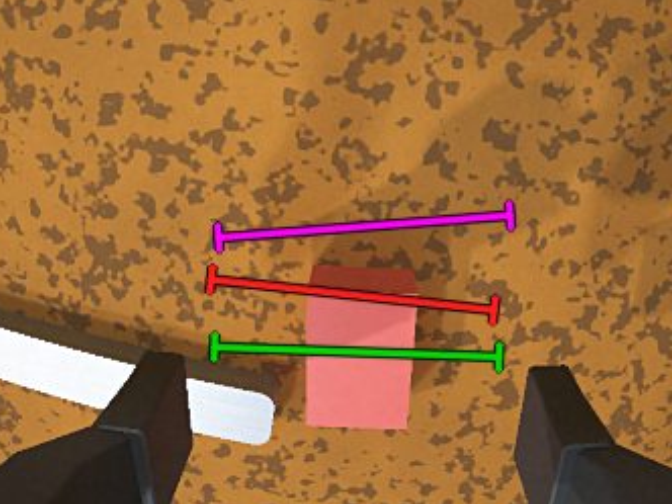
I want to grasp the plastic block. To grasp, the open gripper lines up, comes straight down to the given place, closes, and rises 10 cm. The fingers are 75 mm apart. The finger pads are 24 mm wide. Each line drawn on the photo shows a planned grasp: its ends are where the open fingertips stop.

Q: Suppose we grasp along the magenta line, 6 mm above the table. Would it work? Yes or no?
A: No
